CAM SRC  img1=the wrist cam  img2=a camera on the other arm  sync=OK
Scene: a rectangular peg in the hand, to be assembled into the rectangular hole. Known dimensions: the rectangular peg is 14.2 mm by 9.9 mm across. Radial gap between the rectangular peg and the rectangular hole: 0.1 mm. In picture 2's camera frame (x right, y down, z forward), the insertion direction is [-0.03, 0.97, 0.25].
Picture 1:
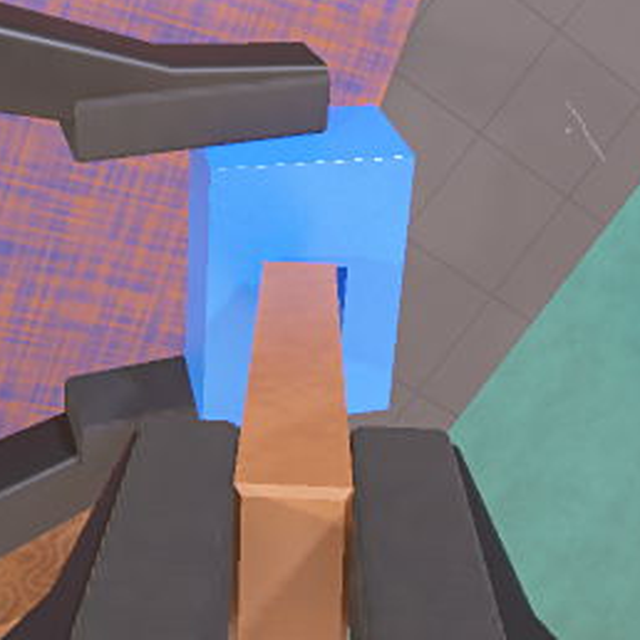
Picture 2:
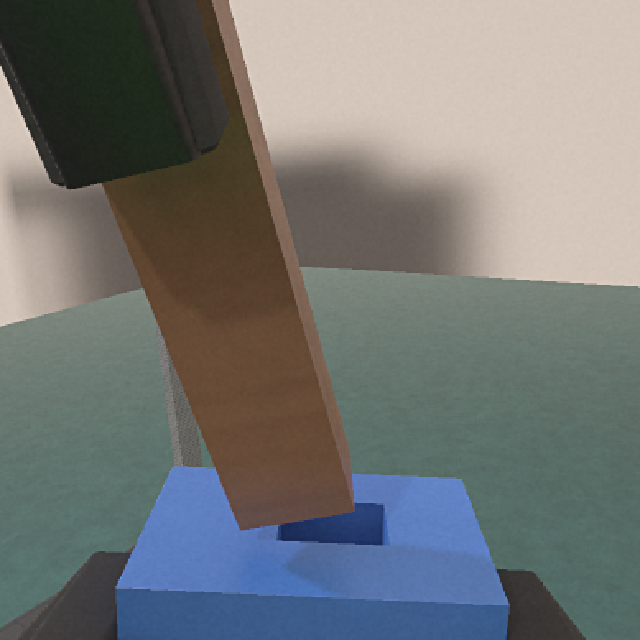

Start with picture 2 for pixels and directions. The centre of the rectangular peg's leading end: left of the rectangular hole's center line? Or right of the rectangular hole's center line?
Left

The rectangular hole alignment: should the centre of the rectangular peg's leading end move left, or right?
Right

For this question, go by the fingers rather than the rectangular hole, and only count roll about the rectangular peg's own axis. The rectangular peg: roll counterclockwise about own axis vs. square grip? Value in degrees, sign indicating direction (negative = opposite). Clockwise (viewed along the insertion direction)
0

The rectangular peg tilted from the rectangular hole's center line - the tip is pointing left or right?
Right

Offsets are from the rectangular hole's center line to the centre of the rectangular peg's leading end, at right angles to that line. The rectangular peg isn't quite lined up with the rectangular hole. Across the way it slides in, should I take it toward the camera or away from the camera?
away

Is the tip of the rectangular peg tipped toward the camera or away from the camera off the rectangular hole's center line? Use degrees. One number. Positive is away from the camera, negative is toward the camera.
16

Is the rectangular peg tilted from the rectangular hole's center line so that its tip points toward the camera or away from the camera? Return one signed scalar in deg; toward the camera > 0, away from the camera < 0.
-16

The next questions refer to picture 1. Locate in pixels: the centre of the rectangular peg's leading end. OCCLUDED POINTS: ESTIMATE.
(298, 310)

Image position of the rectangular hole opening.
(311, 311)

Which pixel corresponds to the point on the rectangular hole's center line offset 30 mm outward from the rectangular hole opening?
(374, 458)

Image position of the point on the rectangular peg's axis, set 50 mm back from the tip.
(292, 506)

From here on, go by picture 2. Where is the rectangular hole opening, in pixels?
(333, 521)

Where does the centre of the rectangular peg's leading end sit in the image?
(298, 495)

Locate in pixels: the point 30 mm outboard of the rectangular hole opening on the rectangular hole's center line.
(343, 304)

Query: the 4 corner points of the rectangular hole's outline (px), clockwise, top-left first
(281, 499), (383, 504), (390, 545), (276, 540)

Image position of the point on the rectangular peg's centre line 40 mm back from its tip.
(203, 206)

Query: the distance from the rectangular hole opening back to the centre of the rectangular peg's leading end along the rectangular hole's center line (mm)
5.7 mm

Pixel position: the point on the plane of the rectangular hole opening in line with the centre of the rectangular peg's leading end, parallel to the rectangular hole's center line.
(297, 535)

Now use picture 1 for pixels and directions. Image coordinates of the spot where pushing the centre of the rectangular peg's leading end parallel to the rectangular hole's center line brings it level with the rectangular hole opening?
(288, 286)
